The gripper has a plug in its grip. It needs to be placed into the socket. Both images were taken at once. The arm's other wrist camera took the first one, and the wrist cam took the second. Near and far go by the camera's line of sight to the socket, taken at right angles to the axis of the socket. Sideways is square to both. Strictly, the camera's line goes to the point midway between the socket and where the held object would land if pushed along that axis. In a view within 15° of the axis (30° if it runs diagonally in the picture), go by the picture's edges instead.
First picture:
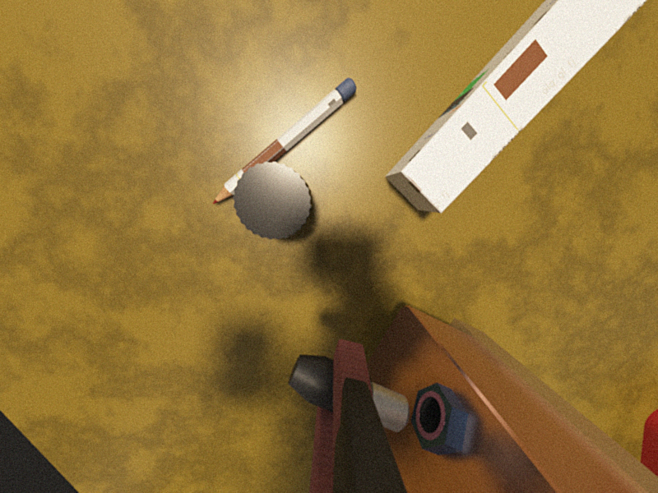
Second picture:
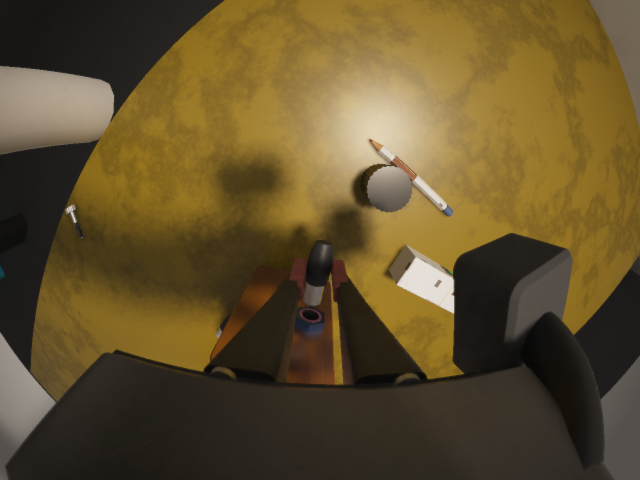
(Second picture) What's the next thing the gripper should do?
Tilt the plug's back end 2.9 degrees right and 4.0 degrees to the near side, pivoting on its leading end. Move the plug 1.5 mm right and 2.5 mm to the far side. Then slide it straight in.
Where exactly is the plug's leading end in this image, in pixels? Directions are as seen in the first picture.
(403, 414)
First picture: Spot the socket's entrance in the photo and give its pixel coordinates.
(429, 414)
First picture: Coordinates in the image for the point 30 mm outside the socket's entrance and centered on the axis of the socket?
(345, 379)
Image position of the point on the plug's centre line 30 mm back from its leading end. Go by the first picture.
(311, 376)
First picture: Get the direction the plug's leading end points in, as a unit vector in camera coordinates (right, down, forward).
[0.90, 0.42, 0.08]
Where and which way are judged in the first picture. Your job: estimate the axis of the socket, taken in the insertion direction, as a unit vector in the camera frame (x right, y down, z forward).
[0.88, 0.44, 0.16]
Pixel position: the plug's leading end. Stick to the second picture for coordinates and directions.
(311, 303)
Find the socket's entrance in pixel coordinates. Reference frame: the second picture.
(310, 315)
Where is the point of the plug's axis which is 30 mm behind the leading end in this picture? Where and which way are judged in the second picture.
(322, 252)
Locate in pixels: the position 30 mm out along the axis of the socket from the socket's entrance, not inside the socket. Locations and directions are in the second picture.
(323, 270)
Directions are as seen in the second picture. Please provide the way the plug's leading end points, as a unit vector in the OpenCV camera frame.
[-0.20, 0.95, 0.25]
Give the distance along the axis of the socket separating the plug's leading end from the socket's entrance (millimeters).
9.7 mm
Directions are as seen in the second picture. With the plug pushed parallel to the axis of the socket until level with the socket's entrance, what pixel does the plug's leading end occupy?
(307, 316)
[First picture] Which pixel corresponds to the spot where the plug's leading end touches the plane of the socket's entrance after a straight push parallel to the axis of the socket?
(430, 425)
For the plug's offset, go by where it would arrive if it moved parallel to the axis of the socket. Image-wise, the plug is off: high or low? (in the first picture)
Low
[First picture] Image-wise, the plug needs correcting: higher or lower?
Higher
